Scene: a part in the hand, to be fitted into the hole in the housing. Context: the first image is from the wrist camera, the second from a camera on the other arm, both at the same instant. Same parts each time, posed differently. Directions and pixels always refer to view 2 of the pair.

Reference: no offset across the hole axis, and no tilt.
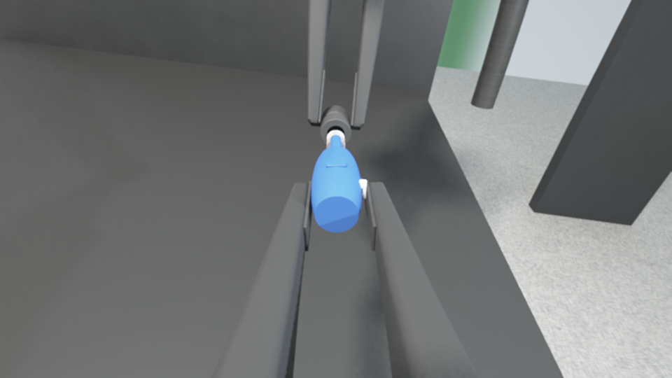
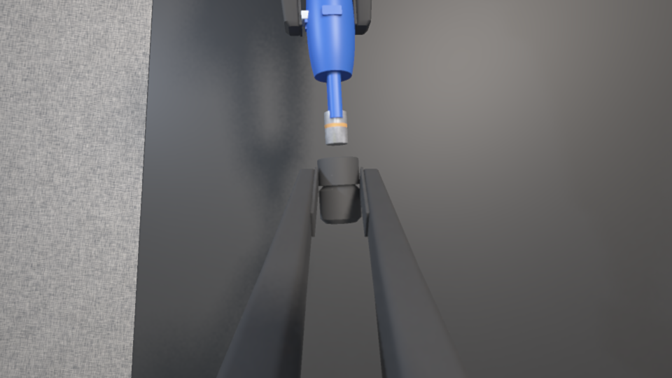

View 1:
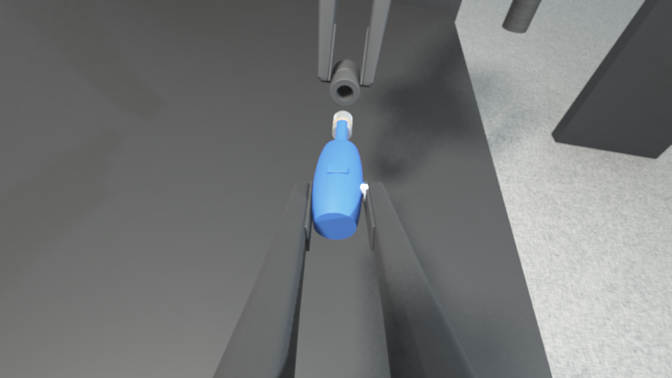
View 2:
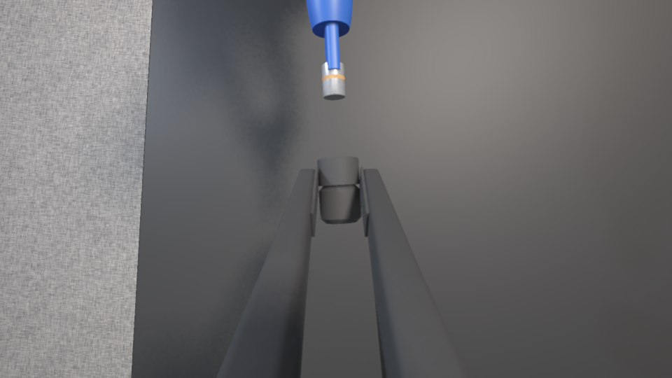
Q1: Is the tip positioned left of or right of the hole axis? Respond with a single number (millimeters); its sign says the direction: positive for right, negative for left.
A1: 0.0
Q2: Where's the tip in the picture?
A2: [334, 97]
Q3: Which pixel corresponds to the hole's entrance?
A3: [337, 158]
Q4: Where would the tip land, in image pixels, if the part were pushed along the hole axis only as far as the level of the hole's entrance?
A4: [337, 158]
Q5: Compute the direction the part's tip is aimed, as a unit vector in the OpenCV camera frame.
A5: [0.05, 1.00, 0.00]

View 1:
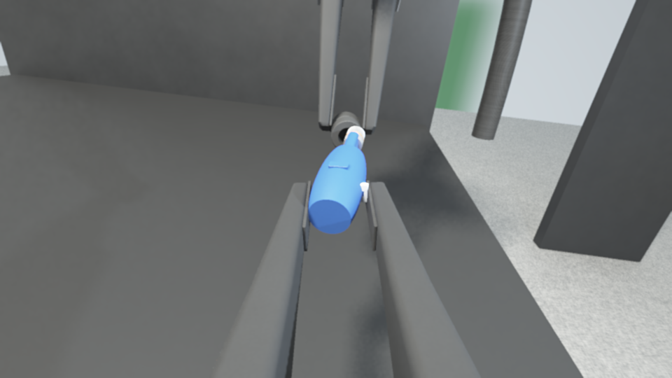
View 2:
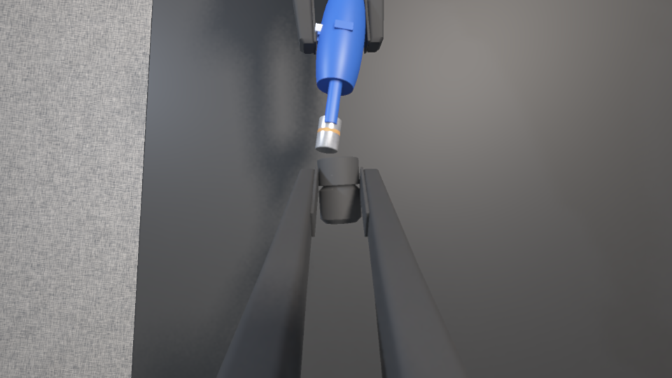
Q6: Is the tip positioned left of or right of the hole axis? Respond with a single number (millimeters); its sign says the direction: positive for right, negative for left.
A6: -4.3
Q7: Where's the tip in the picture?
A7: [326, 150]
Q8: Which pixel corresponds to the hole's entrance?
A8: [337, 158]
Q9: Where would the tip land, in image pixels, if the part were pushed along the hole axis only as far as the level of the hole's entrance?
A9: [326, 158]
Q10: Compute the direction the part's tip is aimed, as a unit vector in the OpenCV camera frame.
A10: [-0.12, 0.97, -0.19]
